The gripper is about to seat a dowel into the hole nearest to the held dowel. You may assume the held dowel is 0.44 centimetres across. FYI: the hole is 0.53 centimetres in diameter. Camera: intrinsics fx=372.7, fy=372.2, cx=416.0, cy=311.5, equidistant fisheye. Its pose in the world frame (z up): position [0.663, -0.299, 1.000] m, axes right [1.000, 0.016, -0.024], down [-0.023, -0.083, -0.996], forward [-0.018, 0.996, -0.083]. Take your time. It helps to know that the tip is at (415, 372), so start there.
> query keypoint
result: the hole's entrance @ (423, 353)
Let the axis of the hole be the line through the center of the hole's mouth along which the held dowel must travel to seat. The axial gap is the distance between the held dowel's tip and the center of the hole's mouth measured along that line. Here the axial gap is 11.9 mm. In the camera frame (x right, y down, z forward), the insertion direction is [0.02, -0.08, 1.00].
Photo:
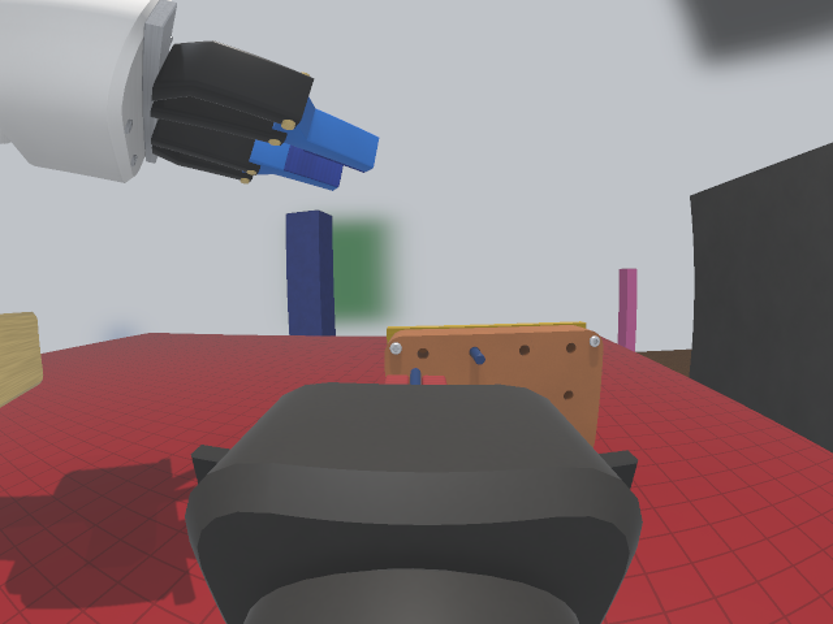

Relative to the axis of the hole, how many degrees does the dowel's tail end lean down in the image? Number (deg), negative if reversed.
3
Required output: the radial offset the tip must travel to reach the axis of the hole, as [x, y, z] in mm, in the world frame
[3.3, 0.0, 5.9]
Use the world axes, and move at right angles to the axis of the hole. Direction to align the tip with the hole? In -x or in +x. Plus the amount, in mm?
+x, 3.3 mm
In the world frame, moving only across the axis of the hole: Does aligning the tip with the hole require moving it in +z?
yes
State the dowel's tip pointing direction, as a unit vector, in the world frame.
[-0.01, 1.00, 0.05]
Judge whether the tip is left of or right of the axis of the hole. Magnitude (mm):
left, 3.2 mm
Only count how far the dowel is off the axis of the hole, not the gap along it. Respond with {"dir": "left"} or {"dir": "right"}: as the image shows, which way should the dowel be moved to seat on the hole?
{"dir": "right"}
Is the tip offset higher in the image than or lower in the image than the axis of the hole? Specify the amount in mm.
lower, 6.0 mm
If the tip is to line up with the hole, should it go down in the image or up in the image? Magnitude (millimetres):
up, 6.0 mm
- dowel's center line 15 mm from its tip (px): (415, 383)
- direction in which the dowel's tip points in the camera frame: [0.00, -0.13, 0.99]
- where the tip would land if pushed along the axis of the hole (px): (416, 366)
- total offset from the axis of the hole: 6.8 mm
